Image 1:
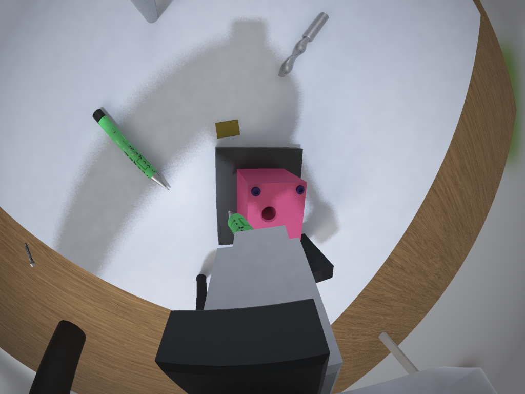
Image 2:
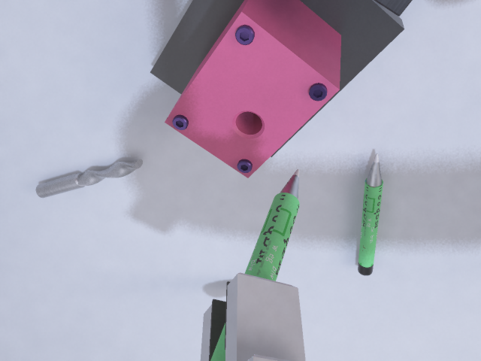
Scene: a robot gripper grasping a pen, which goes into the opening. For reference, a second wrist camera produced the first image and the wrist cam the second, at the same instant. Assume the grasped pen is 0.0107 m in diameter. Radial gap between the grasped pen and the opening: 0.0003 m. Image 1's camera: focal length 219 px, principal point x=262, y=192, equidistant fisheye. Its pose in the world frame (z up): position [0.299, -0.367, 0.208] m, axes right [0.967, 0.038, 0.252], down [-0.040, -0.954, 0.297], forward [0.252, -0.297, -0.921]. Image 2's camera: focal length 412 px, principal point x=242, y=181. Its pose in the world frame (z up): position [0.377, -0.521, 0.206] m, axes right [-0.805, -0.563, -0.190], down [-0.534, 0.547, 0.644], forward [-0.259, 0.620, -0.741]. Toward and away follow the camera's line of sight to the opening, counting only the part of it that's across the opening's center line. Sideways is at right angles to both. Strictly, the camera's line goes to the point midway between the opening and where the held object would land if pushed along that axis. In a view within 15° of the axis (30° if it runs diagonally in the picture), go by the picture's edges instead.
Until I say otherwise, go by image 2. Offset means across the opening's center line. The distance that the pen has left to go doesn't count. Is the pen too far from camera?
Yes
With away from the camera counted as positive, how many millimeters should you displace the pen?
-17.2 mm
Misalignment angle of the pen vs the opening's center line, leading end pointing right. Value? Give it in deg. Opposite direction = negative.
7
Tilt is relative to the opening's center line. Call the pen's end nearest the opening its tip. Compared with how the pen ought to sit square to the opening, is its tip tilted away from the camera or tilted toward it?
Toward it
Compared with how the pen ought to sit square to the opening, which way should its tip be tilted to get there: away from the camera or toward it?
Away from the camera
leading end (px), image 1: x=229, y=211
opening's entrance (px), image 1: x=269, y=213
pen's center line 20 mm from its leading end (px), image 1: x=235, y=221
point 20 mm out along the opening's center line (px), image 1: x=277, y=225
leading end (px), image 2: x=298, y=170
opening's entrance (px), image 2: x=248, y=125
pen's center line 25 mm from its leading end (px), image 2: x=284, y=209
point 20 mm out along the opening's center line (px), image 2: x=238, y=154
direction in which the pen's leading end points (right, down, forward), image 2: [0.31, -0.63, 0.71]
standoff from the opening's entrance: 0.2 mm
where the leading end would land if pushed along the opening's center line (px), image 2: x=298, y=169
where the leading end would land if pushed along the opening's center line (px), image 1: x=229, y=211
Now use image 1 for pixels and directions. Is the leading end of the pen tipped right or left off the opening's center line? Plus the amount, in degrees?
7° left
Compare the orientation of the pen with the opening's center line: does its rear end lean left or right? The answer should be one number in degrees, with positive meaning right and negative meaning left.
7
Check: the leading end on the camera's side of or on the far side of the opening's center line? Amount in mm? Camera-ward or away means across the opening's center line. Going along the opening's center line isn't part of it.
16.7 mm to the camera's side
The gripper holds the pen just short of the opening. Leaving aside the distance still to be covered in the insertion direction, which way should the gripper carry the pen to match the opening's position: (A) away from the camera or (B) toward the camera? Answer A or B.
A
